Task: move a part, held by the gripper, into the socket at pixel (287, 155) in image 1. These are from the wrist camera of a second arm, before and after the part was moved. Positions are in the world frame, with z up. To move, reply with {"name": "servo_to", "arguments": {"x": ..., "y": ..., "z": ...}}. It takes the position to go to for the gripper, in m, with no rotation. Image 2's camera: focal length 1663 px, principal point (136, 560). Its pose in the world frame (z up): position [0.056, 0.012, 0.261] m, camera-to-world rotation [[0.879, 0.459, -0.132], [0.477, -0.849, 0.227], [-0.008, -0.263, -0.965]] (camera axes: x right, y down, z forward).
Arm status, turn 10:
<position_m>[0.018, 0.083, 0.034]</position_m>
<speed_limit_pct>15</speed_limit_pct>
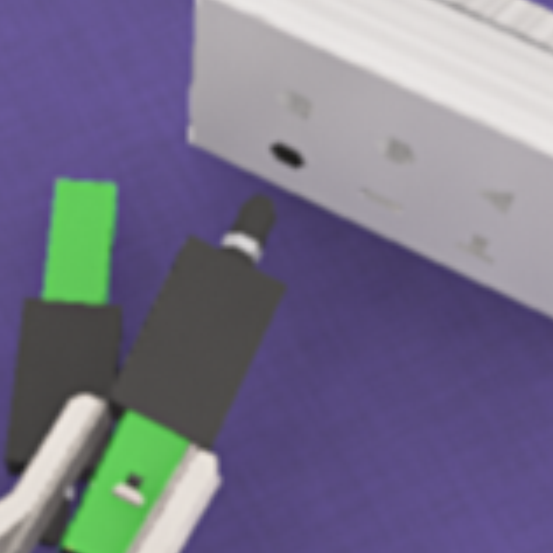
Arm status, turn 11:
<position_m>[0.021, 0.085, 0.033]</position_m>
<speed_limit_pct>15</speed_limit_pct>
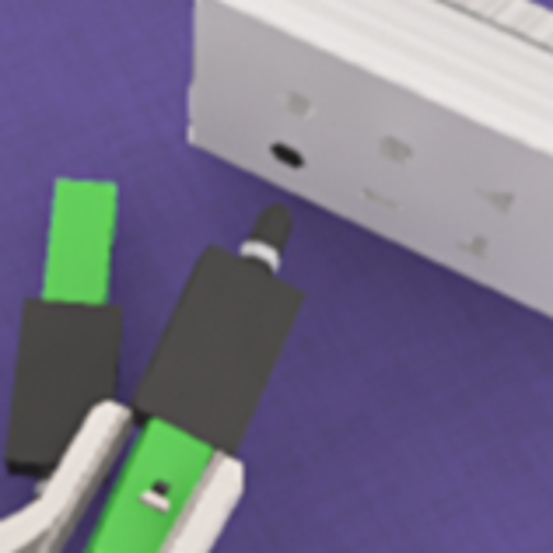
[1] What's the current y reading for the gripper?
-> 0.085
